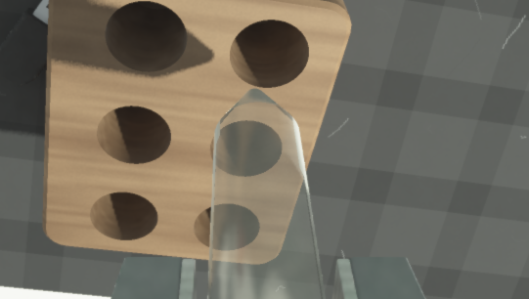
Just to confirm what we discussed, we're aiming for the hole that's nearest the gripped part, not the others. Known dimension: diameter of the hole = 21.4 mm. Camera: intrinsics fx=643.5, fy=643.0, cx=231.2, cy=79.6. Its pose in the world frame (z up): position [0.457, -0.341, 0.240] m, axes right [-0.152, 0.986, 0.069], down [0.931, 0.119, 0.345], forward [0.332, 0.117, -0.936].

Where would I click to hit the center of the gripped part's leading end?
x=254, y=96

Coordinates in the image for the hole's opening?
x=269, y=54

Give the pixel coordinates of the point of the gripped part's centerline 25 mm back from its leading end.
x=258, y=159

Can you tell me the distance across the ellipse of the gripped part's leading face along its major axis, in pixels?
19 px

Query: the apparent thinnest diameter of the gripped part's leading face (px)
16 px

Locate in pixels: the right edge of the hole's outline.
x=309, y=49

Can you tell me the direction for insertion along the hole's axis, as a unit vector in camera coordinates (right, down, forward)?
[-0.03, -0.55, 0.84]

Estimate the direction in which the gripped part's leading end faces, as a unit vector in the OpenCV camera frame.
[0.00, -0.51, 0.86]

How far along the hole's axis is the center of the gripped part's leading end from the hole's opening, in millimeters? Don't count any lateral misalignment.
17 mm

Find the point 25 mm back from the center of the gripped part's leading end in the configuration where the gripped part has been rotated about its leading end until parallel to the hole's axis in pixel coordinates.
x=261, y=163

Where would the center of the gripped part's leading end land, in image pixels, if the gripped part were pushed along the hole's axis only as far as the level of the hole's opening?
x=250, y=61

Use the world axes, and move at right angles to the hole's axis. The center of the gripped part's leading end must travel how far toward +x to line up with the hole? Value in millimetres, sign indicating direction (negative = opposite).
-3

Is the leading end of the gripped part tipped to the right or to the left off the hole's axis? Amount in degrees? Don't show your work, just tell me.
Right, 1°

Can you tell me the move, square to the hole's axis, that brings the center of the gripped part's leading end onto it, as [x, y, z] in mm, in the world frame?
[-2.7, 4.5, 0.6]

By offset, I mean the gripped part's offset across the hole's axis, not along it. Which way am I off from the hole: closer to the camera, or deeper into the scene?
Deeper into the scene.

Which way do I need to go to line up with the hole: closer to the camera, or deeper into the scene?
Closer to the camera.

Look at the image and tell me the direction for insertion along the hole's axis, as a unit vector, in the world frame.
[-0.23, 0.00, -0.97]

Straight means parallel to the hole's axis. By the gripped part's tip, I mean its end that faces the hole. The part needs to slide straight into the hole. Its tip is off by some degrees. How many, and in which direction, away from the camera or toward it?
3 degrees, away from the camera.

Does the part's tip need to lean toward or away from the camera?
It needs to lean toward the camera.
